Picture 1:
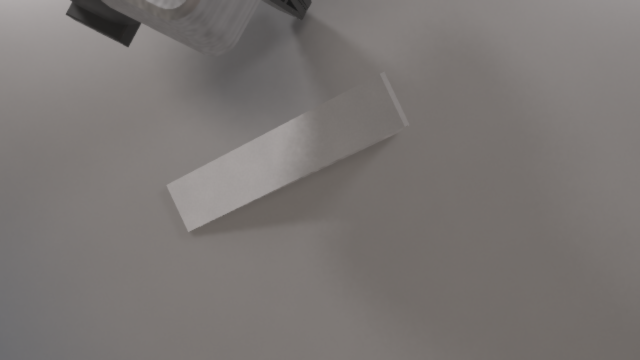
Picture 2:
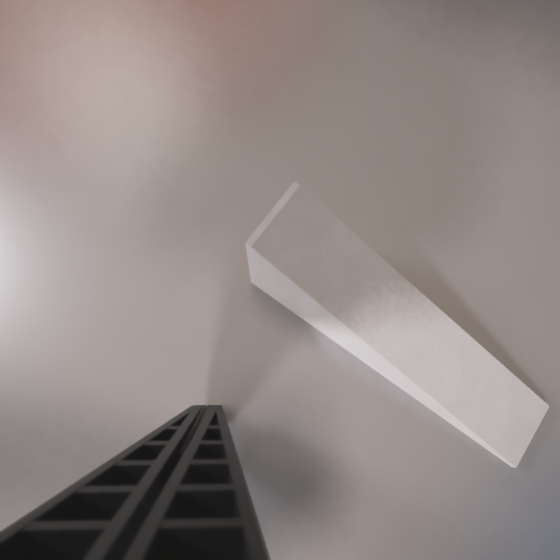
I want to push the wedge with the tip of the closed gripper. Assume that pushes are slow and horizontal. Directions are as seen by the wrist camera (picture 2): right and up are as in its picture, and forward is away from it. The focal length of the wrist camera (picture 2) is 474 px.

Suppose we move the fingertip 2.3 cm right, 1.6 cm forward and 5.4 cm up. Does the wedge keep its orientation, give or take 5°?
No.
